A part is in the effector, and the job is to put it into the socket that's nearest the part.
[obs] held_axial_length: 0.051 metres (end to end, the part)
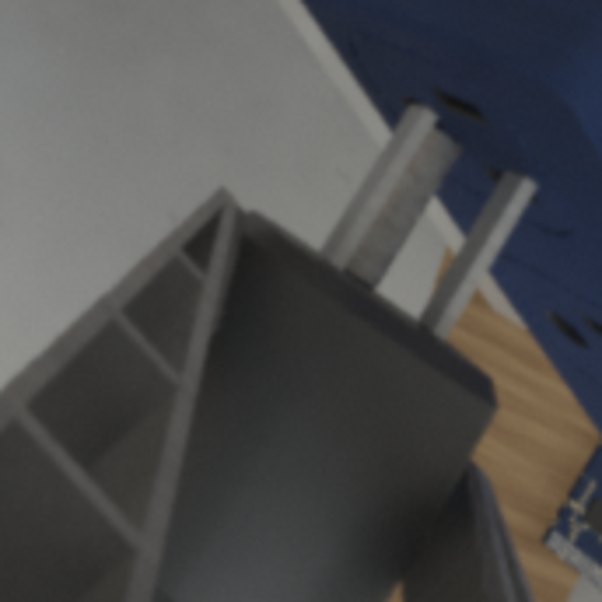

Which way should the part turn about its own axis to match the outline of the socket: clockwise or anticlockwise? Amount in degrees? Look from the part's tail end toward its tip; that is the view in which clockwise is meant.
clockwise, 26°
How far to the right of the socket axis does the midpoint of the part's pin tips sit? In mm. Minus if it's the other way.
0.7
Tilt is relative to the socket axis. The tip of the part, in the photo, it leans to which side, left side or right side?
left
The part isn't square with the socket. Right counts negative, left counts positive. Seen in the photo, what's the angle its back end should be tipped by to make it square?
10°
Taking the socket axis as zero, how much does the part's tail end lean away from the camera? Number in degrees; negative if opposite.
11
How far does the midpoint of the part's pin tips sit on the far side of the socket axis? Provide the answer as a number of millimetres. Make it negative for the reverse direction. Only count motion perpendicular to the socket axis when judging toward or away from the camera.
-4.8
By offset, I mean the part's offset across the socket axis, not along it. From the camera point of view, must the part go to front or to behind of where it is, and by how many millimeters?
To behind, 4.8 mm
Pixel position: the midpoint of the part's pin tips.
[461, 137]
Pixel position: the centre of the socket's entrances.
[456, 132]
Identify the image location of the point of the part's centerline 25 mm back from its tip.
[334, 343]
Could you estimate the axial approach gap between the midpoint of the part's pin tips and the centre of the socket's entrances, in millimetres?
1.4 mm
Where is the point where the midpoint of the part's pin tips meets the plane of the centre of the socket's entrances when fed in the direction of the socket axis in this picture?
[469, 128]
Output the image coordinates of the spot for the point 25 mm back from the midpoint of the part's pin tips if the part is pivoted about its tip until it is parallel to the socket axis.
[302, 314]
